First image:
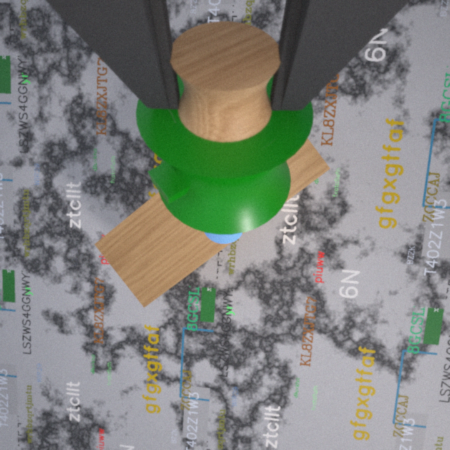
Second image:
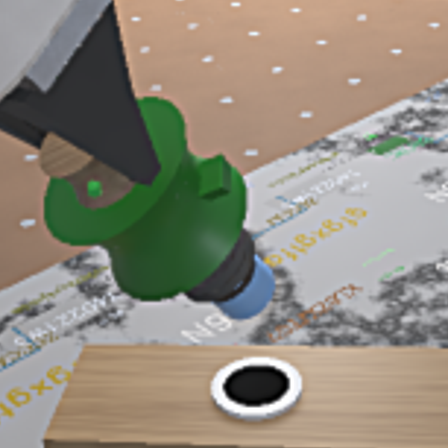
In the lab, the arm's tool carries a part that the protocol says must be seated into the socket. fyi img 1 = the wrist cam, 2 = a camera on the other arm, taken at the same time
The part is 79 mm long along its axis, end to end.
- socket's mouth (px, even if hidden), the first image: (213, 205)
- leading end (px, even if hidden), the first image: (223, 225)
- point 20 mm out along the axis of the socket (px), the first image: (207, 207)
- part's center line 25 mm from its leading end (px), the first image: (223, 194)
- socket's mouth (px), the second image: (256, 384)
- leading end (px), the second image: (248, 292)
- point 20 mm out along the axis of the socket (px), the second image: (250, 327)
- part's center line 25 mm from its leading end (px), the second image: (201, 249)
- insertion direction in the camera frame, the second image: [0.11, 0.90, 0.41]
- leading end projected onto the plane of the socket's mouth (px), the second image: (255, 361)
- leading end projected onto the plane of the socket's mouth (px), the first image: (228, 220)
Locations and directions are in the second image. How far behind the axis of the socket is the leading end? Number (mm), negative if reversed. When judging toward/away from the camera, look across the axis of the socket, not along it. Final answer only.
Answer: +11.0
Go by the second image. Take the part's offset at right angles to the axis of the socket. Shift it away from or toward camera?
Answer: Toward
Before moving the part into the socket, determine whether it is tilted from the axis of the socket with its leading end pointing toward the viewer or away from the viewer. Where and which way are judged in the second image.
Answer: away
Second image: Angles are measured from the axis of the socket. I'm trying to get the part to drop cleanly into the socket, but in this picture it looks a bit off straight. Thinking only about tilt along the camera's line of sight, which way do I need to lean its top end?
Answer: Away from the camera
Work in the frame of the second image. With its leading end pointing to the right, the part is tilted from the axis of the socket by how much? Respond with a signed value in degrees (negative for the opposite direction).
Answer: +28
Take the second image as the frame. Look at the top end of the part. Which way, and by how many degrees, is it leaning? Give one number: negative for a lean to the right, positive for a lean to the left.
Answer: +28°
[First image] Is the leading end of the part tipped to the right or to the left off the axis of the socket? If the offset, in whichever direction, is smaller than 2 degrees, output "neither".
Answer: left
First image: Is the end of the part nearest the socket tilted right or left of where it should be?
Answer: left
